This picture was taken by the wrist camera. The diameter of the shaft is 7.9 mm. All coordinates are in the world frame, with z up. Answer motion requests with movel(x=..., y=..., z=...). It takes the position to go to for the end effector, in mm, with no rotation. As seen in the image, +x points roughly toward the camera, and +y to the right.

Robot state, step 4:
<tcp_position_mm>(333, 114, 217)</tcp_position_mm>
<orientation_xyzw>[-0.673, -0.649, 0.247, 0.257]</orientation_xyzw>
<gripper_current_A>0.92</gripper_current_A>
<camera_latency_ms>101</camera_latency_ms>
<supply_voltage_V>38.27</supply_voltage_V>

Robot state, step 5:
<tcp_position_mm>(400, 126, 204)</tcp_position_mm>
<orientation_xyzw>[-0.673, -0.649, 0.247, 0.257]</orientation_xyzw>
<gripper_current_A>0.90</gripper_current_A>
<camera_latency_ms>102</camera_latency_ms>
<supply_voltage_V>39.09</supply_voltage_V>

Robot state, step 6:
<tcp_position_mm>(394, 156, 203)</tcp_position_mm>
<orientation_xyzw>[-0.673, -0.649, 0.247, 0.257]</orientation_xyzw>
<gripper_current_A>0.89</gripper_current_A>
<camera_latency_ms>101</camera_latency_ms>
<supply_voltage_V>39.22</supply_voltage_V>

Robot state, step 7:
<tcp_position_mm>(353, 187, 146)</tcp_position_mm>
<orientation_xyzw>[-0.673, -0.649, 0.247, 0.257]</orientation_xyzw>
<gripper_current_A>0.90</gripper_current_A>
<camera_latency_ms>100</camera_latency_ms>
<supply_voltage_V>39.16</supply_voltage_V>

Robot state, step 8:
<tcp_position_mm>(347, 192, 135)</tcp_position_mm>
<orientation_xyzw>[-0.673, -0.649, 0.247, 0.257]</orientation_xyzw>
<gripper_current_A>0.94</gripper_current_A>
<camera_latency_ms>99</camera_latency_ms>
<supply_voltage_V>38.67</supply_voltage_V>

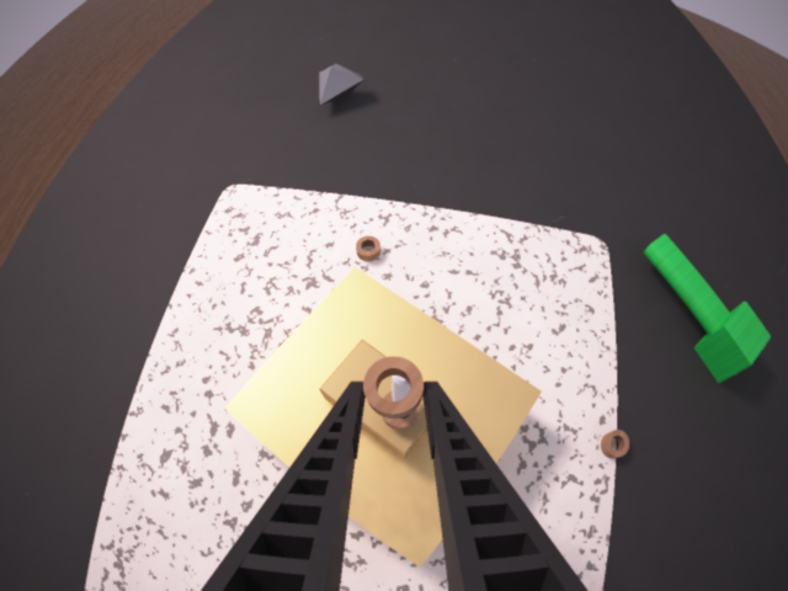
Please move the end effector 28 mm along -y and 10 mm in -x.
movel(x=337, y=164, z=135)

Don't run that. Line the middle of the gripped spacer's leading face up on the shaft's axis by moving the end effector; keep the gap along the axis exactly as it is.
movel(x=338, y=196, z=135)
